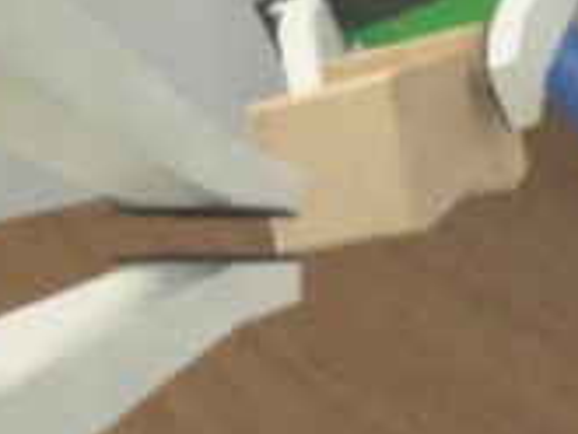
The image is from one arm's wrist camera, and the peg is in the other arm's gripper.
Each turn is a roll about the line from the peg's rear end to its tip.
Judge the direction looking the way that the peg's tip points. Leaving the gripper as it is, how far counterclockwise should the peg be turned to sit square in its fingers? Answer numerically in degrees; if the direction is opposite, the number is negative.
-7

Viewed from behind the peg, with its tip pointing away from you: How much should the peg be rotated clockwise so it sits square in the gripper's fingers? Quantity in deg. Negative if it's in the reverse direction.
+7

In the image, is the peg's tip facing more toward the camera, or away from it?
Toward

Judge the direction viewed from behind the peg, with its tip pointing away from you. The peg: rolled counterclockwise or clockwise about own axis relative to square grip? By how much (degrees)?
7° counterclockwise
